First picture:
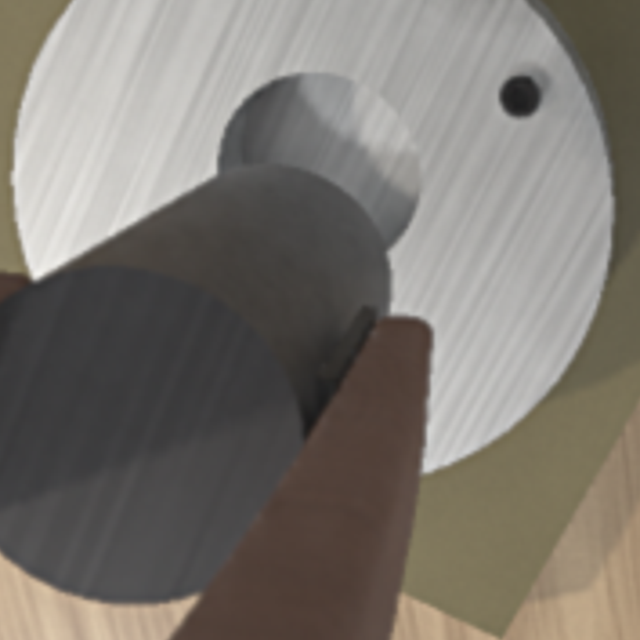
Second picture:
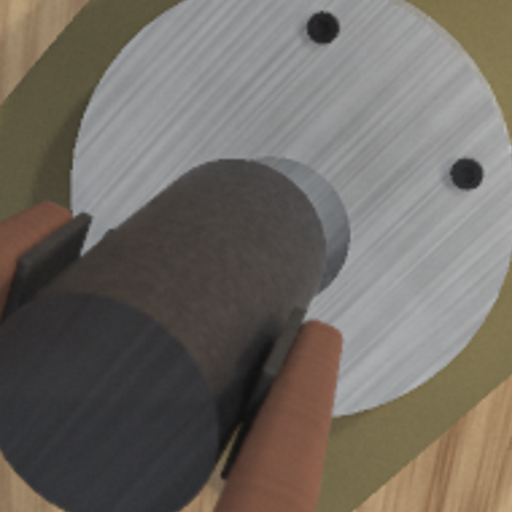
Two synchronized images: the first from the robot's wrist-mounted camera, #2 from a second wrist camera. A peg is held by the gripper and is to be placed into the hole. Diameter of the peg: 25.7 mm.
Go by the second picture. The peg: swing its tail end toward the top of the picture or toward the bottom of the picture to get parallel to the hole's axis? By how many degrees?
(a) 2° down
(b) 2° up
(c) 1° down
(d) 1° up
b
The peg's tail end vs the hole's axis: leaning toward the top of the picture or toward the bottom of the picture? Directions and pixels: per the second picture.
down
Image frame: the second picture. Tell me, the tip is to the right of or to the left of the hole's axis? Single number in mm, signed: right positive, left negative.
+0.9
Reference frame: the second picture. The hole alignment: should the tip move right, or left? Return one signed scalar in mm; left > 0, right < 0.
+0.9
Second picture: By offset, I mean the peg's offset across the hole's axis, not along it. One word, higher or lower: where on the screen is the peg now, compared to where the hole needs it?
higher
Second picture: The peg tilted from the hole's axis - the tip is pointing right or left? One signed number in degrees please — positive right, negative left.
+3
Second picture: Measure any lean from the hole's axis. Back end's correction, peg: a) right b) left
a
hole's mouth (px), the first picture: (319, 175)
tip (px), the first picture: (273, 282)
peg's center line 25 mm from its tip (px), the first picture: (216, 342)
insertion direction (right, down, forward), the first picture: [0.00, -0.30, 0.95]
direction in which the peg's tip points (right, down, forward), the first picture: [-0.04, -0.24, 0.97]
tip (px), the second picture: (237, 247)
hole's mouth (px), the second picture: (273, 232)
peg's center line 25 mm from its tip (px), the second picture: (181, 312)
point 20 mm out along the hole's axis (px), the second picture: (248, 267)
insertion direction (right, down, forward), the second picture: [0.00, -0.30, 0.95]
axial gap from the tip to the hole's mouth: 29.3 mm
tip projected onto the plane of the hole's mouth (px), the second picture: (277, 199)
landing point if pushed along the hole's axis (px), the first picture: (329, 219)
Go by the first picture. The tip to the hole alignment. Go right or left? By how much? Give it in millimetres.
0.9 mm left
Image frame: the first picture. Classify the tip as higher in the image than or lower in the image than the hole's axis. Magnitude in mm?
5.7 mm lower
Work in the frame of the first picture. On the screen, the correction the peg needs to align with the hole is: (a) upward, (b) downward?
(a) upward
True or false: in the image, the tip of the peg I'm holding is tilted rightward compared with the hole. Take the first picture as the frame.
False
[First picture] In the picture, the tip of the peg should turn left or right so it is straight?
right
